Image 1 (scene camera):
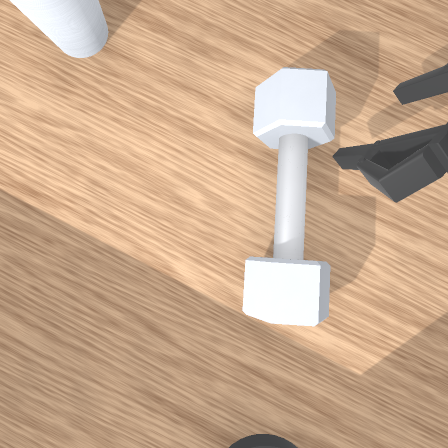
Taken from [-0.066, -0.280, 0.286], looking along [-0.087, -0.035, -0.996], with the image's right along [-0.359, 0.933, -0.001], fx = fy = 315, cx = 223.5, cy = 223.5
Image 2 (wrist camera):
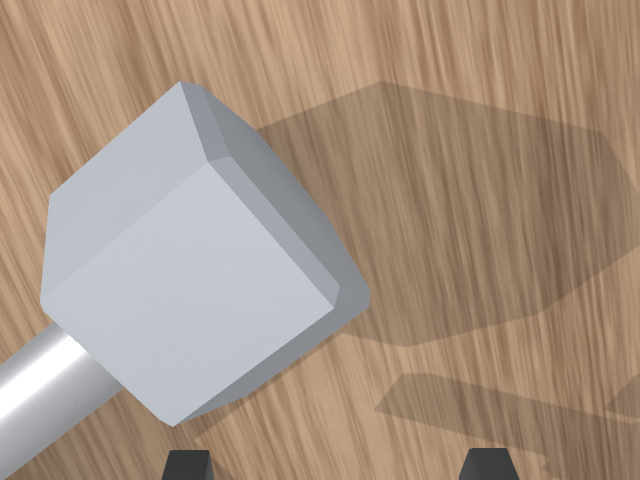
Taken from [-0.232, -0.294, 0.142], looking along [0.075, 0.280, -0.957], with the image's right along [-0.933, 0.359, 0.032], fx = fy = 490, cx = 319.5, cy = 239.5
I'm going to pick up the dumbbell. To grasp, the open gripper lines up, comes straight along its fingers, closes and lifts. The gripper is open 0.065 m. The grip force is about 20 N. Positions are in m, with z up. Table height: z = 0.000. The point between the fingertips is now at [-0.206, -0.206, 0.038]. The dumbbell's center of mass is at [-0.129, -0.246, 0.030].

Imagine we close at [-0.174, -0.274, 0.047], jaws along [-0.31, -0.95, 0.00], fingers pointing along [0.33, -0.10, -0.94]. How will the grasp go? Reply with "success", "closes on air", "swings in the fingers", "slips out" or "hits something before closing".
slips out
